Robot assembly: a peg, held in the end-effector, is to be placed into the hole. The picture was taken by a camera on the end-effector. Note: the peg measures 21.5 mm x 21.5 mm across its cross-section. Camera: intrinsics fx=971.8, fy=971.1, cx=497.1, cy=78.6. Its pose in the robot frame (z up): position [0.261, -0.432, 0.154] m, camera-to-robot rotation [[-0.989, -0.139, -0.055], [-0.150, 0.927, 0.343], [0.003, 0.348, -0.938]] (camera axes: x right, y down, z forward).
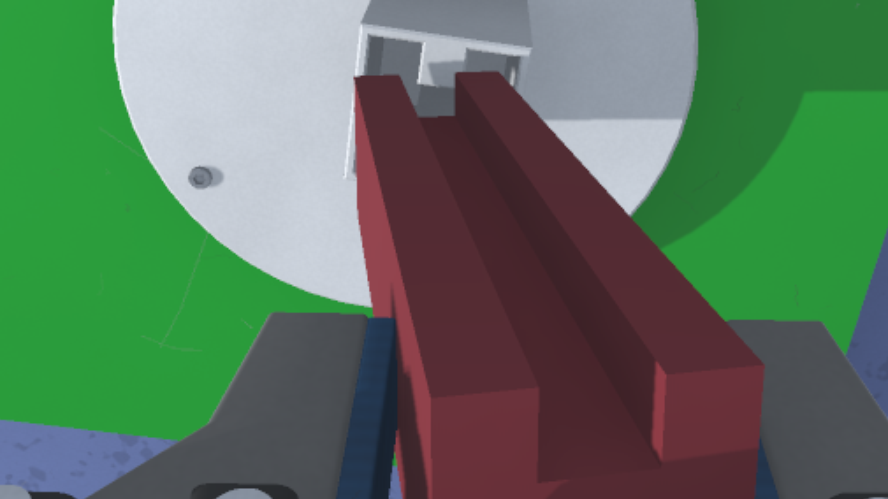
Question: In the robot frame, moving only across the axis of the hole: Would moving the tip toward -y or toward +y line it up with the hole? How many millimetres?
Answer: -y, 3 mm
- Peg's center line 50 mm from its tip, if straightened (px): [396, 342]

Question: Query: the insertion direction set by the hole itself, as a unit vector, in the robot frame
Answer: [0.00, 0.00, -1.00]
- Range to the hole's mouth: 15.0 cm

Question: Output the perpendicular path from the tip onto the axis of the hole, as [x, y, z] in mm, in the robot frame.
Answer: [-0.7, -2.6, 0.0]

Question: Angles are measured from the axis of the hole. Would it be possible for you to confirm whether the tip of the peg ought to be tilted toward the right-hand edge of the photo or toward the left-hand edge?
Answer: It ought to be tilted toward the right-hand edge.

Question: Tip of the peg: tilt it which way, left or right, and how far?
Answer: 9.7° to the right
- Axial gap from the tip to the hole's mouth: 5 mm

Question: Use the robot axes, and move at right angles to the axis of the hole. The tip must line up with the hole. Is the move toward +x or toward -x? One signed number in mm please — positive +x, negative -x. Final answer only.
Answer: -1

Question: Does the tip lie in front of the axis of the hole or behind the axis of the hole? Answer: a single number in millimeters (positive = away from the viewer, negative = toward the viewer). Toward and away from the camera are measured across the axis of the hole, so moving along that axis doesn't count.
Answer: 3

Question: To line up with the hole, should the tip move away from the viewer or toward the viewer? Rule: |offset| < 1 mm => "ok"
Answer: Toward

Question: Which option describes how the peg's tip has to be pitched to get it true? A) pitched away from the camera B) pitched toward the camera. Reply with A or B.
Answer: B

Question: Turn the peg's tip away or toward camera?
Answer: toward

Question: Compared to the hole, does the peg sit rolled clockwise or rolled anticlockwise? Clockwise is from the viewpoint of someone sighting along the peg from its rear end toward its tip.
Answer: Anticlockwise
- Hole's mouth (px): [435, 116]
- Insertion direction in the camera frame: [0.00, -0.35, 0.94]
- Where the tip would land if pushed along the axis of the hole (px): [429, 131]
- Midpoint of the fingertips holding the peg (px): [544, 365]
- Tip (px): [427, 143]
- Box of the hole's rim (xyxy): [355, 38, 519, 189]
